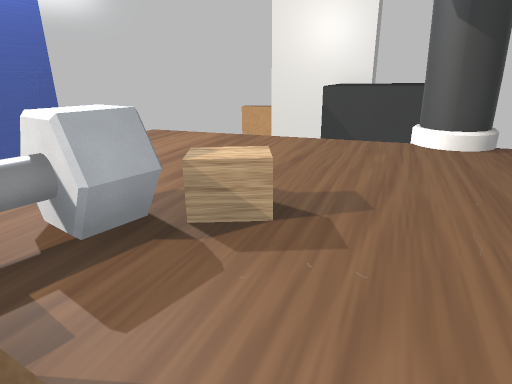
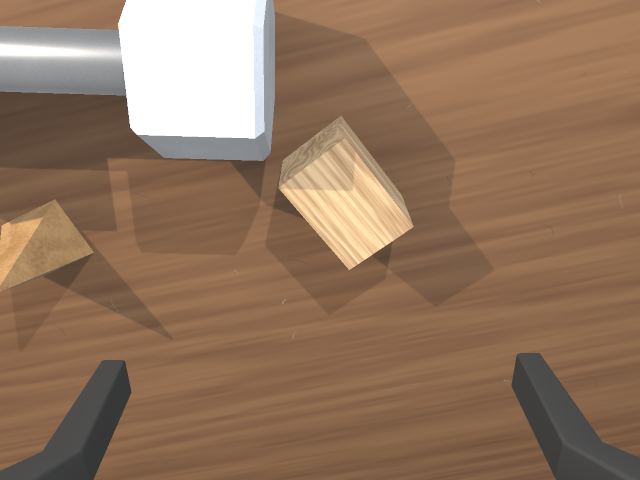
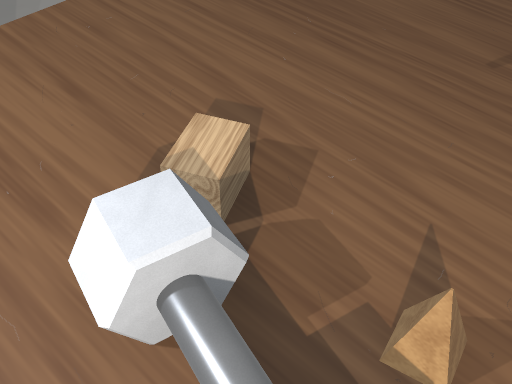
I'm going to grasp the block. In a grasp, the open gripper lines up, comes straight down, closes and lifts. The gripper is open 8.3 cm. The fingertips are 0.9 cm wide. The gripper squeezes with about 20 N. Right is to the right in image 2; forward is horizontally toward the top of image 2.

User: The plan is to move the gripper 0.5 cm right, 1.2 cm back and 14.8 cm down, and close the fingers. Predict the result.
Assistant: It's held firmly, and lifts cleanly.

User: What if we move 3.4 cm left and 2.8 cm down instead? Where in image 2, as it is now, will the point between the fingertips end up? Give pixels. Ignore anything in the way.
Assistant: [189, 304]

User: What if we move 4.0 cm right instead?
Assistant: [505, 372]

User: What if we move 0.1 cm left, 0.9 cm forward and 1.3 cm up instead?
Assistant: [315, 381]

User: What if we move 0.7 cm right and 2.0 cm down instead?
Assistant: [348, 321]

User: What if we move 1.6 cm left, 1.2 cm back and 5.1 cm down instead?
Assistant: [266, 296]

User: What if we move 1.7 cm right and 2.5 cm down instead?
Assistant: [387, 309]
